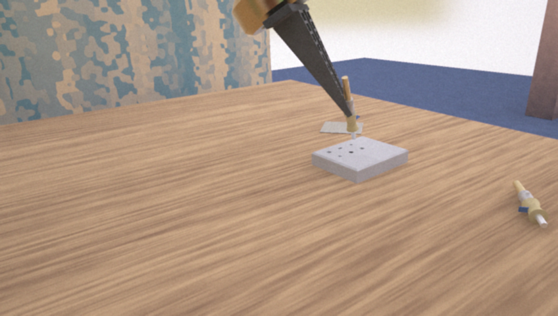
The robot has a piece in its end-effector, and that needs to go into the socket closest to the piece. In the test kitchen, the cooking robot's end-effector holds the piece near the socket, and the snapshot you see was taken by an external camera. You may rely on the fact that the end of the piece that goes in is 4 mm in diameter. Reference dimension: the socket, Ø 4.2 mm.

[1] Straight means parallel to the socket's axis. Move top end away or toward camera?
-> away
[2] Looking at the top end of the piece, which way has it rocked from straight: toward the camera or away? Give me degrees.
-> Toward the camera, 18°
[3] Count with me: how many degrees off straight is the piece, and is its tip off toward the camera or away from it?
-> 18 degrees, away from the camera.
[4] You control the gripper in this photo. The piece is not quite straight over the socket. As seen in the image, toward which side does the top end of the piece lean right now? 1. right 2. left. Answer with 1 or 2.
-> 2
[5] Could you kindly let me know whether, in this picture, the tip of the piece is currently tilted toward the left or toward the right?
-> The tip is tilted toward the right.
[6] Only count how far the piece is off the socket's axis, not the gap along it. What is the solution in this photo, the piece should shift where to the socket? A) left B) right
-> A
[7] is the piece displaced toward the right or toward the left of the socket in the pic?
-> toward the right
